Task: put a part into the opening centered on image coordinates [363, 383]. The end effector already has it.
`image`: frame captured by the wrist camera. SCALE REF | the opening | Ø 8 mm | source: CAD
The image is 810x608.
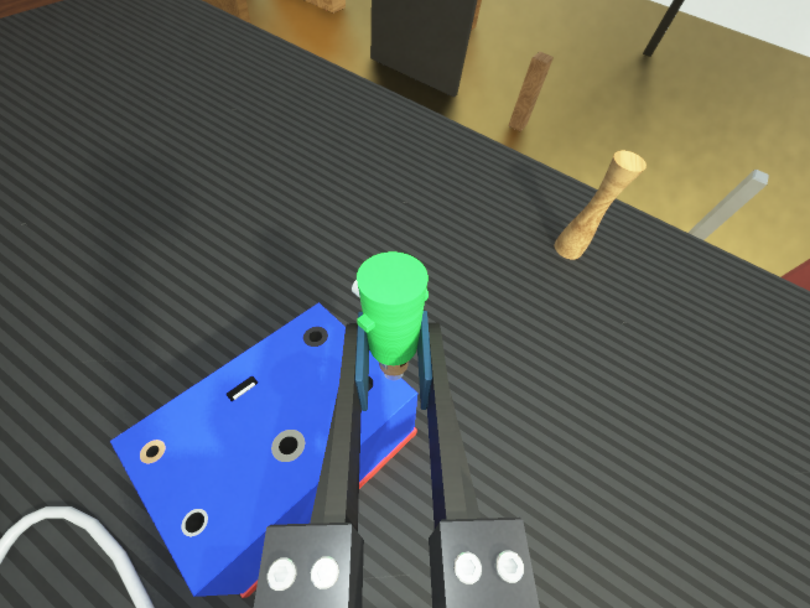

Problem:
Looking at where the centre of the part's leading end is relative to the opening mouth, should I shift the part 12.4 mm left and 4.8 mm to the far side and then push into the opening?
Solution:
Yes. It's already straight, so go ahead.

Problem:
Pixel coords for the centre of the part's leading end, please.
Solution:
[393, 371]

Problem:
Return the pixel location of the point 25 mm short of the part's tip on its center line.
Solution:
[393, 334]

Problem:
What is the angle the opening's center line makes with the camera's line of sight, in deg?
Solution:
28°

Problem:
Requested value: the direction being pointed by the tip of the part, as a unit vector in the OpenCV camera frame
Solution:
[-0.02, 0.56, 0.83]

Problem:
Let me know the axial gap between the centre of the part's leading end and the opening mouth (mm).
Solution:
15.7 mm

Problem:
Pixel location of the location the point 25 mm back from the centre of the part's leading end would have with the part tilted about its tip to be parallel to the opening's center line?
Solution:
[392, 334]

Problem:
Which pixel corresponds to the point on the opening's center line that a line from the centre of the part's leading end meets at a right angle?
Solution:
[360, 364]

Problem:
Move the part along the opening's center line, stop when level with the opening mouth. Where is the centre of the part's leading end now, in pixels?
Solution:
[394, 390]
